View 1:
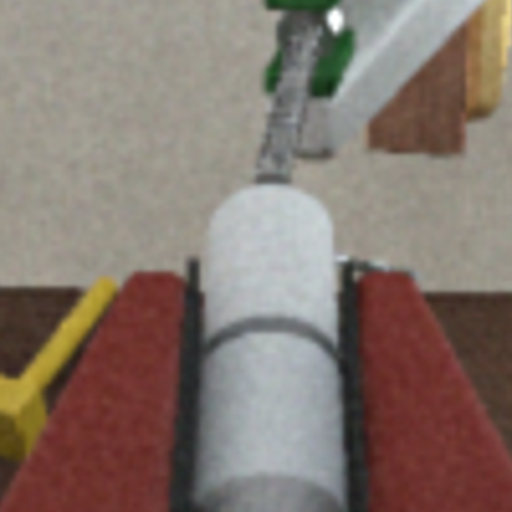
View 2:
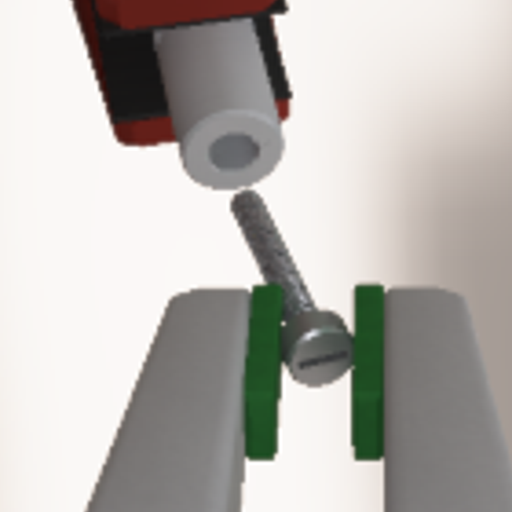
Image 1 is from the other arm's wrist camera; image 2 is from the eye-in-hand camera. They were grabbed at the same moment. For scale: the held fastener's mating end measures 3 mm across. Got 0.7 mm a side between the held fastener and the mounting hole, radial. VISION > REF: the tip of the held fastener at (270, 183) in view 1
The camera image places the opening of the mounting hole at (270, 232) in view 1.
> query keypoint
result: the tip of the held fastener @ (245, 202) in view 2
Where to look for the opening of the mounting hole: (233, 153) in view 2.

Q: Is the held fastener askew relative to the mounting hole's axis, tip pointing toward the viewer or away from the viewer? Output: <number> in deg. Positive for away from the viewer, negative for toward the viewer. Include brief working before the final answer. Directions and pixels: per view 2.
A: If it were straight, the held fastener would be seen about 43° from end-on
It's seen about 35° from end-on
Its rear end leans 43 - 35 = 8° toward the viewer, so its tip points away from the viewer
=> 8
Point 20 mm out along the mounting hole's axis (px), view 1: (271, 94)
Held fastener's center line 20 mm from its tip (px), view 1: (305, 39)
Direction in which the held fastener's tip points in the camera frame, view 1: [-0.16, 0.55, -0.82]
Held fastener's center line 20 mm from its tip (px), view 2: (311, 335)
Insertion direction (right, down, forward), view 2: [-0.21, -0.69, 0.69]
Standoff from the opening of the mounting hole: 6.5 mm
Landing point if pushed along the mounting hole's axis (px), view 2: (233, 153)
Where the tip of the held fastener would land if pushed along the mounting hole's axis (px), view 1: (270, 232)
